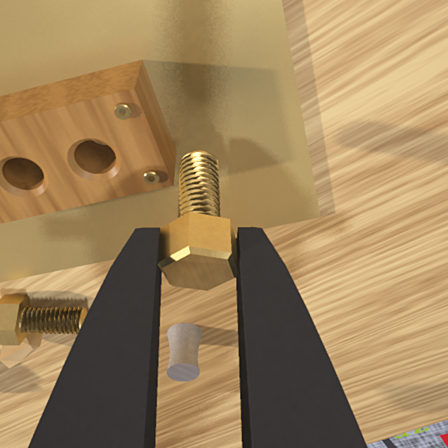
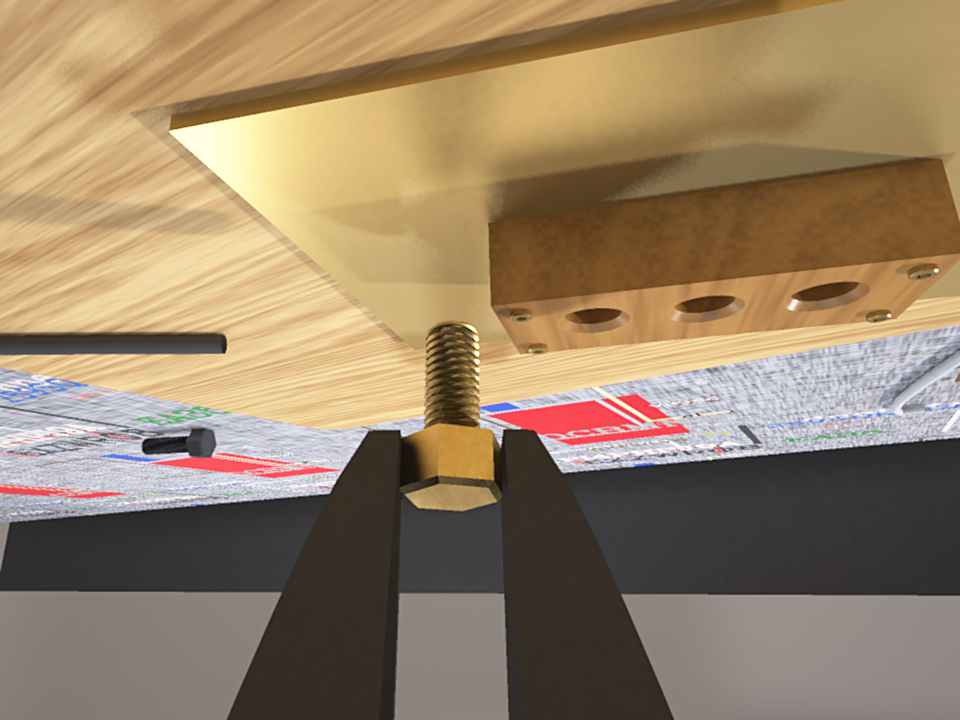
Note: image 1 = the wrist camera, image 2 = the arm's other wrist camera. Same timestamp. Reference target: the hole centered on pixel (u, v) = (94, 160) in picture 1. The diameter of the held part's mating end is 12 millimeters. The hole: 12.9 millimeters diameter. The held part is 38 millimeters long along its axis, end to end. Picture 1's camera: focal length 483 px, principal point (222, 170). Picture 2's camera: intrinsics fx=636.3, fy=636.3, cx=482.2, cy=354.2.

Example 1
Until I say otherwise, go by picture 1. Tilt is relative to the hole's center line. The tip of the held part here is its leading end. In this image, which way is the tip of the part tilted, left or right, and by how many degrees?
Left, 3 degrees
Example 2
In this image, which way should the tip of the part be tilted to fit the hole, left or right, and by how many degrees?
Right, 3 degrees
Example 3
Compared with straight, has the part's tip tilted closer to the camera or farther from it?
Closer to the camera.
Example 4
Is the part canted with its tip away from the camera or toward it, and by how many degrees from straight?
Tip toward the camera, 11°
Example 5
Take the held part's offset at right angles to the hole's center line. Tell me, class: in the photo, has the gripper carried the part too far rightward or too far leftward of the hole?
It has carried it too far rightward.
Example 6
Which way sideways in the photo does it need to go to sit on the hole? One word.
left
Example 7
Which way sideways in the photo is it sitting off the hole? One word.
right
